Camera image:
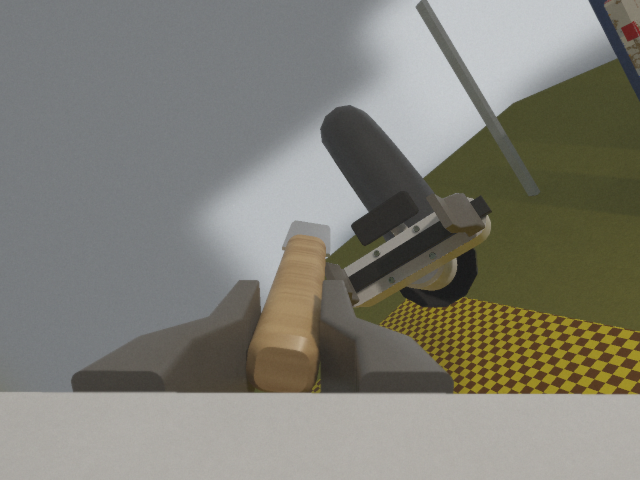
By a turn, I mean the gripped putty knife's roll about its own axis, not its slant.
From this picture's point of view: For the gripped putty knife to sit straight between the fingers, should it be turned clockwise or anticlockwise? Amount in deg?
9 degrees anticlockwise
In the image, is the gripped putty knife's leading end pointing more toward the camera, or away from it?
Away
